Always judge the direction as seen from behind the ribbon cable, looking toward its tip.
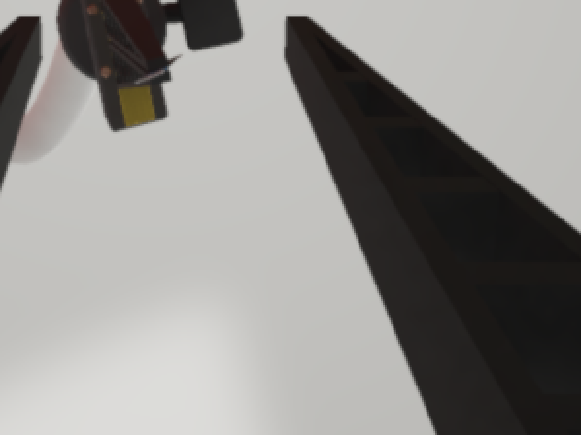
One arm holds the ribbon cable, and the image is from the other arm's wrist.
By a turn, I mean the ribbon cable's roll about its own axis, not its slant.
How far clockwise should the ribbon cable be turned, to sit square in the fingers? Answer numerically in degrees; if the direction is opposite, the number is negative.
-12
